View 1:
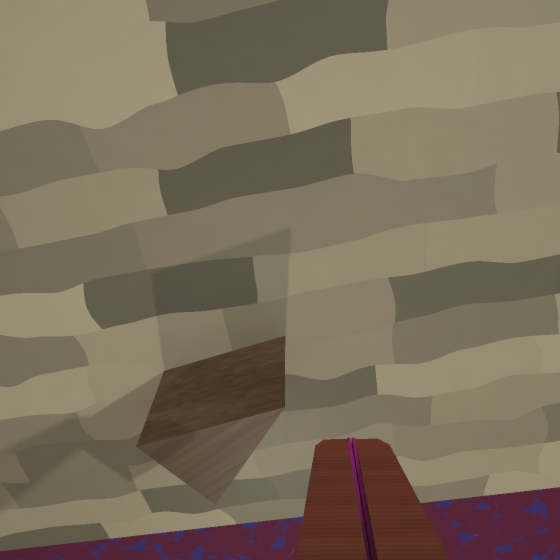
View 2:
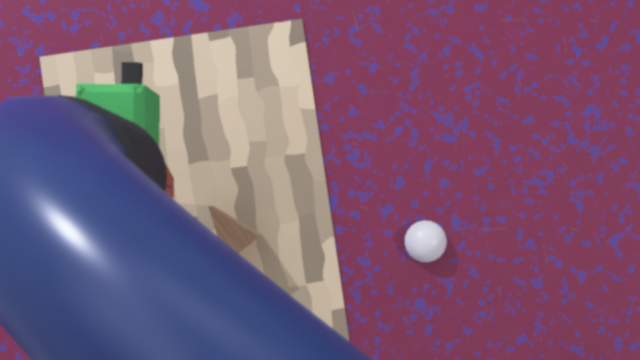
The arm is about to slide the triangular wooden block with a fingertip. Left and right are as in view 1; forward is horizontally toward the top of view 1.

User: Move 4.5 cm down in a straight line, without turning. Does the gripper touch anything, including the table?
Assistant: No.
